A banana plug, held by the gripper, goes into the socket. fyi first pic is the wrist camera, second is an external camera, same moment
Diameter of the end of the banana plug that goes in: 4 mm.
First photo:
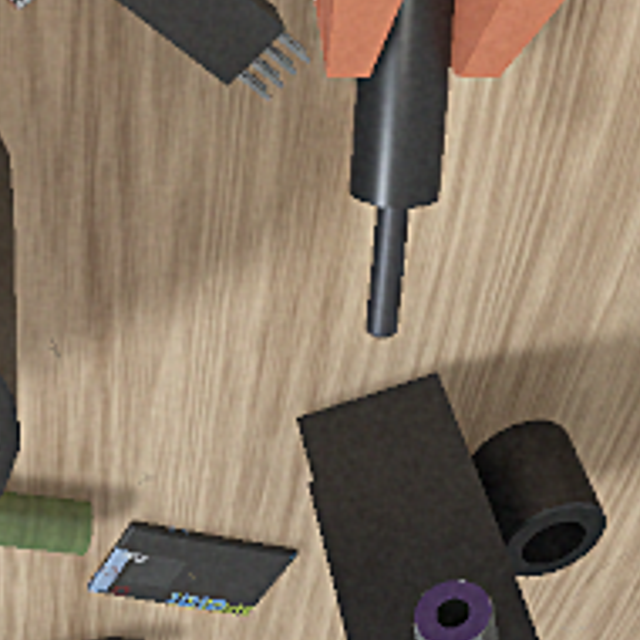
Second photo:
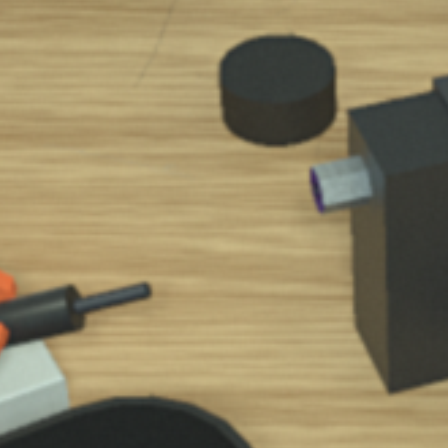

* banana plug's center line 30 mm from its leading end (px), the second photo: (27, 319)

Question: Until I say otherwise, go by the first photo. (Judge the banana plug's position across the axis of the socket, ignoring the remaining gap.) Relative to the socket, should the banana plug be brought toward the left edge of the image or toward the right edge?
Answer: It should be brought toward the right edge.

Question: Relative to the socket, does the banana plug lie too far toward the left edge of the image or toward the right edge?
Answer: It lies too far toward the left edge.
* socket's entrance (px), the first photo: (452, 613)

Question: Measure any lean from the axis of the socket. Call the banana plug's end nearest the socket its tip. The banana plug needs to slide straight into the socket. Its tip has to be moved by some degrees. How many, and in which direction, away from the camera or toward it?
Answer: 21 degrees, away from the camera.

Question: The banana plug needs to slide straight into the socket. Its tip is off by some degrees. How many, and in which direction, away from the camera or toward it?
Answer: 21 degrees, toward the camera.
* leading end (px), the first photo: (380, 334)
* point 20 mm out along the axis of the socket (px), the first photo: (436, 534)
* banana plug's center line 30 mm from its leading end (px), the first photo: (401, 94)
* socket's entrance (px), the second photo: (316, 190)

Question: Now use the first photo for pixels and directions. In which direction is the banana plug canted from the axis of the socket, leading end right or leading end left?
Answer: left

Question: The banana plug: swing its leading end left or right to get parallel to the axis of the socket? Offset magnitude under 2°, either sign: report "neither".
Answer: right
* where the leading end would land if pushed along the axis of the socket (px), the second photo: (318, 249)
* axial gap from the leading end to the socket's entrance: 40 mm

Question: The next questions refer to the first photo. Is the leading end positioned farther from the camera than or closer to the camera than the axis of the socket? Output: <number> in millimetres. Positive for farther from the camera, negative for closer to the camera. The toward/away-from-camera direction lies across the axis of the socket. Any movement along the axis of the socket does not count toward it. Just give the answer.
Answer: 17

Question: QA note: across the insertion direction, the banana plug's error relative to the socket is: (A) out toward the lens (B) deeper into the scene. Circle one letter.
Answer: B
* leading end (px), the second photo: (149, 289)
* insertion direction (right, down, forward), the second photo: [0.94, -0.22, 0.26]
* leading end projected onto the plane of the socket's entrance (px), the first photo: (424, 515)
